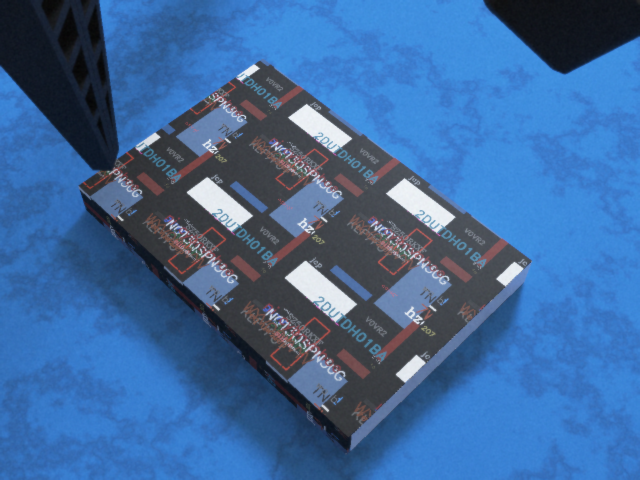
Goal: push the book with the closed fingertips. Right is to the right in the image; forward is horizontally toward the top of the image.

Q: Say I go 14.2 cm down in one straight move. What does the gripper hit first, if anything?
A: Nothing
